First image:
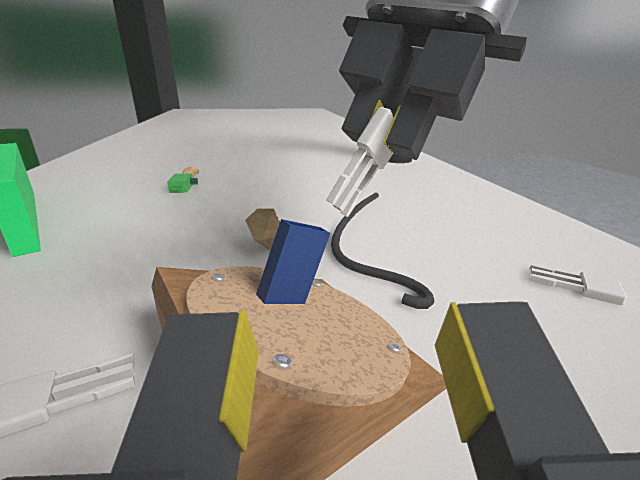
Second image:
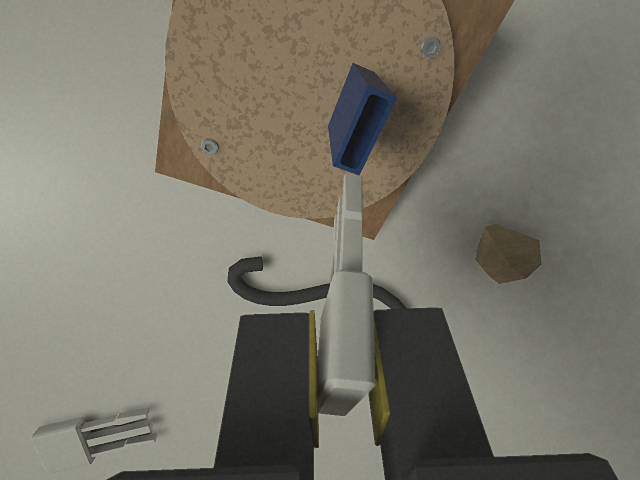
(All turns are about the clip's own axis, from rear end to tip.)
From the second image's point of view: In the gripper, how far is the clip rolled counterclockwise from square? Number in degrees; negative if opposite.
-8
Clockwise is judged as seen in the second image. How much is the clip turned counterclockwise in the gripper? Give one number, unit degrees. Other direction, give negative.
-8
